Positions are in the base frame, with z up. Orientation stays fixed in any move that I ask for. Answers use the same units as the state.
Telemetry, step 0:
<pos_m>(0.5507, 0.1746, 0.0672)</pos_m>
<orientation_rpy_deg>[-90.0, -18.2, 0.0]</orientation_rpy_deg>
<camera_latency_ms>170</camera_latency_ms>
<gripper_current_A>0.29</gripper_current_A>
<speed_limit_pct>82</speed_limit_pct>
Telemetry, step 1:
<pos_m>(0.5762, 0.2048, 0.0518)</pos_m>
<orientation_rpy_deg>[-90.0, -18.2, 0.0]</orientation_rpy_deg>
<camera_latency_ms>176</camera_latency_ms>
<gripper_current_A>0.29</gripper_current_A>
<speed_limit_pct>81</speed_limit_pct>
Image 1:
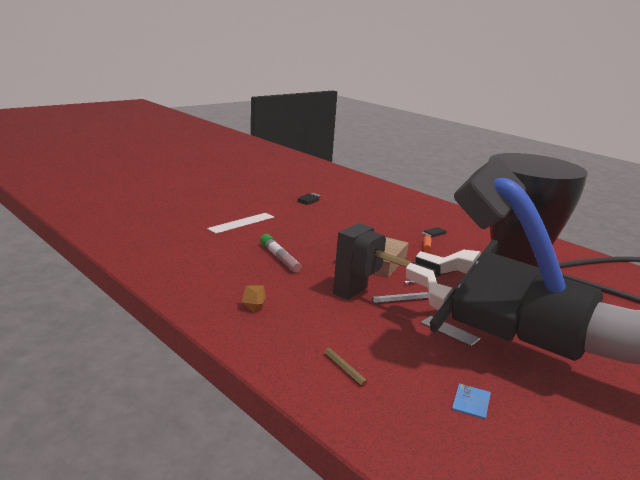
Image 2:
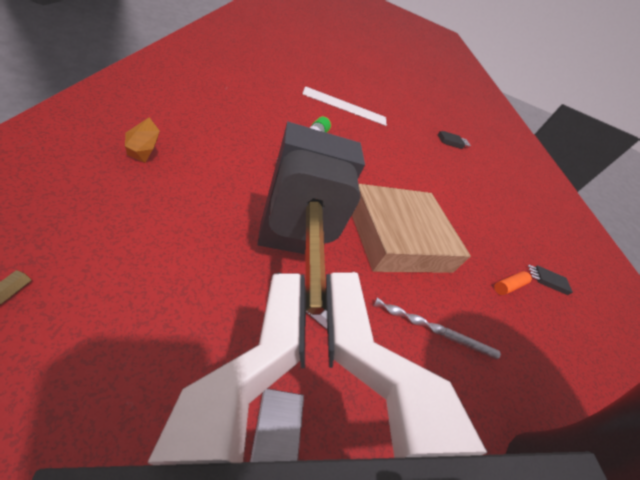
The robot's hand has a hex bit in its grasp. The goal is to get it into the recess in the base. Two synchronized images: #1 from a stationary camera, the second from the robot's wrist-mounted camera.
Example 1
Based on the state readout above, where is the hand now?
(0.5762, 0.2048, 0.0518)
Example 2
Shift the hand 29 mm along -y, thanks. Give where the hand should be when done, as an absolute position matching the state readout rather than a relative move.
(0.5762, 0.1758, 0.0518)
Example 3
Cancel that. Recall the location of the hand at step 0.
(0.5507, 0.1746, 0.0672)
